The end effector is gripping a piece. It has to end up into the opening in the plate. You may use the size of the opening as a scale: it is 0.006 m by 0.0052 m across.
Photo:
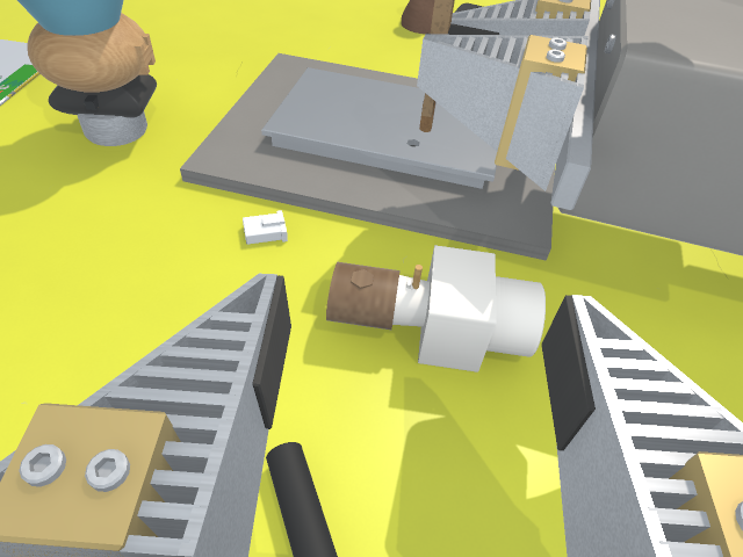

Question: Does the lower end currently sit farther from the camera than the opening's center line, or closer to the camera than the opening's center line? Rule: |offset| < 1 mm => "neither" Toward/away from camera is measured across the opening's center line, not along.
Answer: closer
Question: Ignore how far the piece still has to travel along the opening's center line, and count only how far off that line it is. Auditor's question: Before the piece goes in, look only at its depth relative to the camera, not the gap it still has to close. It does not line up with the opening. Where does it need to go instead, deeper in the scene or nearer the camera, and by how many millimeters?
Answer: Deeper in the scene, 18 mm
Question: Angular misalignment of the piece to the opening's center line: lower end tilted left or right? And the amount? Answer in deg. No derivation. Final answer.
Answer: 0 degrees
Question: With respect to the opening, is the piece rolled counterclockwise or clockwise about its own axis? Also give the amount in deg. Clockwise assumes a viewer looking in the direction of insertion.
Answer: Unclear from this view: somewhere between 33 degrees clockwise and 7 degrees counterclockwise. A closer look or another angle would help.
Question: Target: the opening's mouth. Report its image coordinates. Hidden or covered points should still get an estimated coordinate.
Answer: [413, 143]
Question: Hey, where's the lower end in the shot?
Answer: [425, 129]
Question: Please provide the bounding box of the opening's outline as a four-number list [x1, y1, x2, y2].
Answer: [406, 139, 419, 146]
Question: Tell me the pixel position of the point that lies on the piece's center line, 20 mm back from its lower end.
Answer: [433, 79]
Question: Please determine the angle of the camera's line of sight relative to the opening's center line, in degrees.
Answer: 57
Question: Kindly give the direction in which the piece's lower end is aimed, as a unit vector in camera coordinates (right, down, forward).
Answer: [-0.06, 0.68, 0.73]
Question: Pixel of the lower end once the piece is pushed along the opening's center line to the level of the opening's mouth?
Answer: [419, 169]
